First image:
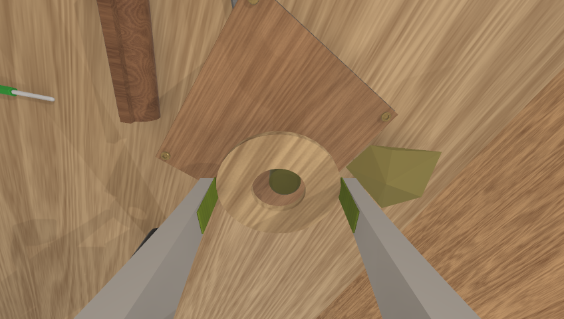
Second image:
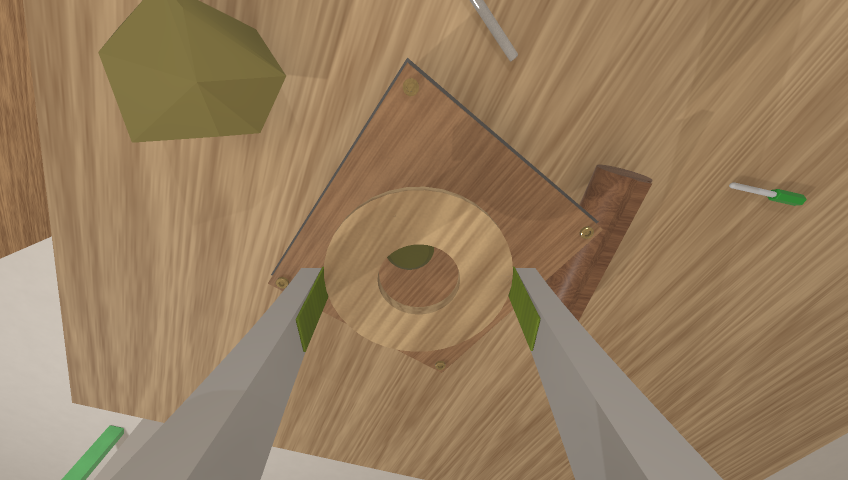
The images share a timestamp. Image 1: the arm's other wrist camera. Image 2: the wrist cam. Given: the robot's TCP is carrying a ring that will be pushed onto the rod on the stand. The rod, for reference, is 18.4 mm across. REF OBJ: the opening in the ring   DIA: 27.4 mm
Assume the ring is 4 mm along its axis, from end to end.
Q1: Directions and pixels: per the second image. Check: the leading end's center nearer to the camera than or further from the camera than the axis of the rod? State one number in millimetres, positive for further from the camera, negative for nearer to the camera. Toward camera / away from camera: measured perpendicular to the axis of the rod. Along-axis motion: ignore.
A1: 4.2

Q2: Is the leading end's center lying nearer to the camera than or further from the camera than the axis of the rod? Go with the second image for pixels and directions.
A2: further

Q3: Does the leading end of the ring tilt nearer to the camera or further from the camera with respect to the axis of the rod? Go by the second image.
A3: further

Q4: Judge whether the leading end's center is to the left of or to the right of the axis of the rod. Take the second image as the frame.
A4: right

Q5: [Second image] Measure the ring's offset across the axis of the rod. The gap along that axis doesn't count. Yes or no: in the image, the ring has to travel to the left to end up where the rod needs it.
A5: Yes
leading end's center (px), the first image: [278, 186]
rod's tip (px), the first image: [284, 184]
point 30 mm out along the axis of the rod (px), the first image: [286, 223]
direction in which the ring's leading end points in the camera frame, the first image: [-0.01, -0.50, 0.86]
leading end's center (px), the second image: [418, 274]
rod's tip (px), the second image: [409, 251]
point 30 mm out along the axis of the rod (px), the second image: [405, 306]
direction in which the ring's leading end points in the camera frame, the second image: [-0.02, -0.43, 0.90]
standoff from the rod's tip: 8.4 mm
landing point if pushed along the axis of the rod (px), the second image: [418, 261]
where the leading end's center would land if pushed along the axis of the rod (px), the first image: [278, 177]
